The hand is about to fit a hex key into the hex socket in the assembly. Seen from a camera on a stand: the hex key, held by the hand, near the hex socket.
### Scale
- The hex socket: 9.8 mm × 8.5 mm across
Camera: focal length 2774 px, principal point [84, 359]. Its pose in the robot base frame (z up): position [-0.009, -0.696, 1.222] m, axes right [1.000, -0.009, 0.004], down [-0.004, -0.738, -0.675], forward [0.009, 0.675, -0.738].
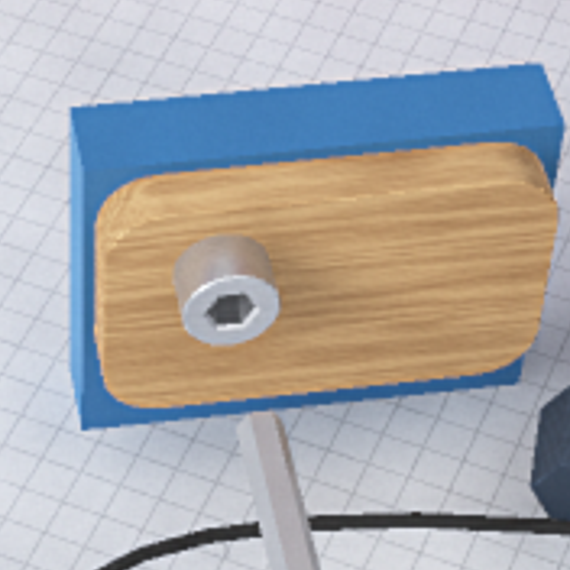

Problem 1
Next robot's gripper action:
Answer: It's lined up and straight, so slide it straight in.

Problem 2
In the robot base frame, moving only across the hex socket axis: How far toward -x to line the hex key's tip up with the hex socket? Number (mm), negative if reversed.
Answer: 0.0

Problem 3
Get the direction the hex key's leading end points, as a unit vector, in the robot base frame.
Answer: [-0.13, 0.99, 0.00]

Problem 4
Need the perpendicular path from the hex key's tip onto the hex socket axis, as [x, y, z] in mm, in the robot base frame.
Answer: [0.0, 0.0, 0.1]

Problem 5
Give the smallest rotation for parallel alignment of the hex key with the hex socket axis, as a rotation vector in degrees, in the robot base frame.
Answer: [0, 0, 0]

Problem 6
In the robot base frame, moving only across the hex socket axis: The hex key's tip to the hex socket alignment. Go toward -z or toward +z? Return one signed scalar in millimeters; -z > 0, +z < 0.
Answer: -0.1
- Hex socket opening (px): [231, 312]
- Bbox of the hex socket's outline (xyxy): [208, 296, 254, 328]
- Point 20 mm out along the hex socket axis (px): [250, 387]
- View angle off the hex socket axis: 47.8 degrees
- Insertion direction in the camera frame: [-0.14, -0.73, 0.67]
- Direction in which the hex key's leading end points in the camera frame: [-0.14, -0.73, 0.67]
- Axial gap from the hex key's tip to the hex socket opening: 29.1 mm
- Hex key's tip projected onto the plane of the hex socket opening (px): [231, 312]
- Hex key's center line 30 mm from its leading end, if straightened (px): [289, 546]
